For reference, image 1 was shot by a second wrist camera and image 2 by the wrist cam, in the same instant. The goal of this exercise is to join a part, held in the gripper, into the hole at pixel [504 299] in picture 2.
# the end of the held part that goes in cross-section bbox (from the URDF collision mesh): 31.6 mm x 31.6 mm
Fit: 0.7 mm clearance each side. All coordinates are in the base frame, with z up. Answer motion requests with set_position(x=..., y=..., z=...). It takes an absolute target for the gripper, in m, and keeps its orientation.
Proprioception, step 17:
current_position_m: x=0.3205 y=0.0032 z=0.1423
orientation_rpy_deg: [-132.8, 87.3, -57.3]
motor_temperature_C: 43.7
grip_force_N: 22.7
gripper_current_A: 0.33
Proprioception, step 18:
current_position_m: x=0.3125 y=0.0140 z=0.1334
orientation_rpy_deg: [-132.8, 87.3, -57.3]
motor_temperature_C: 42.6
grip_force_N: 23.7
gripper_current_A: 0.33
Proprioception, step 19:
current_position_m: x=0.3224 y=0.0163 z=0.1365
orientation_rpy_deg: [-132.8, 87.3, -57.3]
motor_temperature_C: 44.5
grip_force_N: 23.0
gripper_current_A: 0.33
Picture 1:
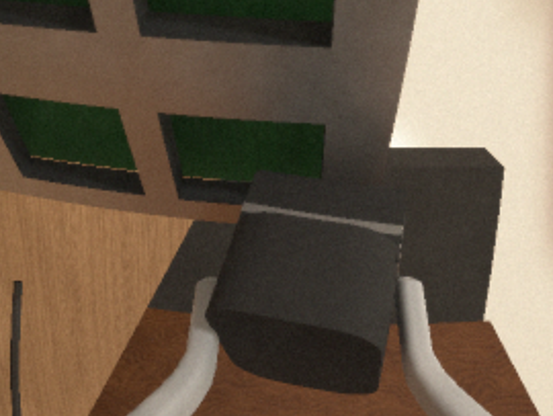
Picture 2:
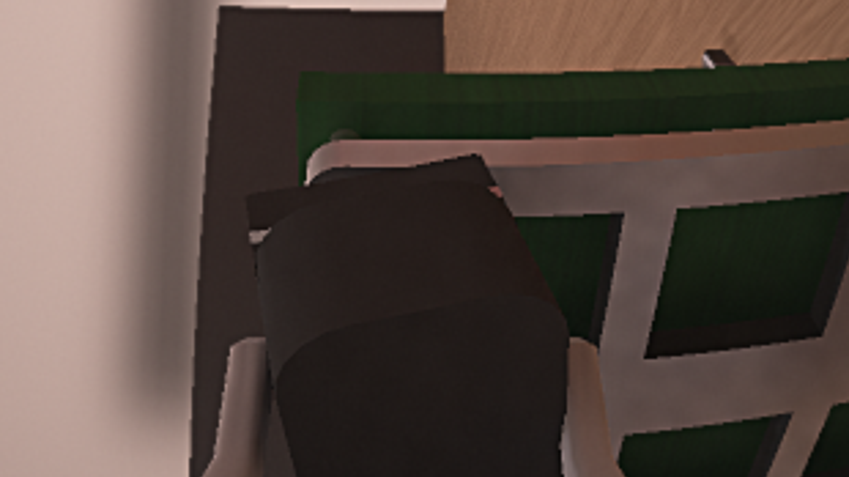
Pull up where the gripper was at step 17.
x=0.3205 y=0.0032 z=0.1423

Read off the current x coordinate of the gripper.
0.3224

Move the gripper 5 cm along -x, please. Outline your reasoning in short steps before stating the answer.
Now at x=0.3224 y=0.0163 z=0.1365
Move by x=-0.0500 y=0.0000 z=0.0000
x: 0.3224 - 0.0500 = 0.2724
y: 0.0163 + 0.0000 = 0.0163
z: 0.1365 + 0.0000 = 0.1365
Final answer: set_position(x=0.2724, y=0.0163, z=0.1365)
